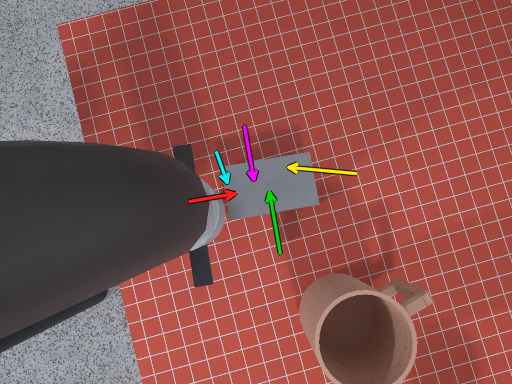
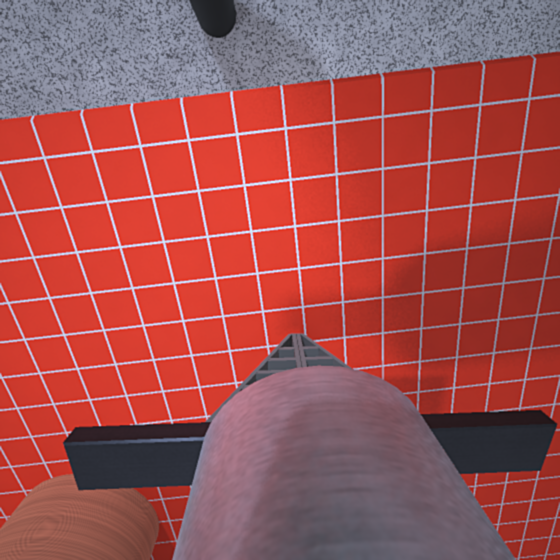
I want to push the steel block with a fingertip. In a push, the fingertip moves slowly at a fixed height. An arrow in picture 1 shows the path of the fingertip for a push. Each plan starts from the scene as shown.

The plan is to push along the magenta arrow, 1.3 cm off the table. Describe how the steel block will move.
It slides, and turns counterclockwise by about 20° (seen from above).

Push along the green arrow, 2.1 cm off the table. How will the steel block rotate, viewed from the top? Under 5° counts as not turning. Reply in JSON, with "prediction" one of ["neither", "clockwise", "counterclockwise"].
{"prediction": "neither"}

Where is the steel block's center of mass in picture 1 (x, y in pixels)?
(269, 187)

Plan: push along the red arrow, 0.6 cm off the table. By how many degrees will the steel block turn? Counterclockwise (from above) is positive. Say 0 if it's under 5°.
0
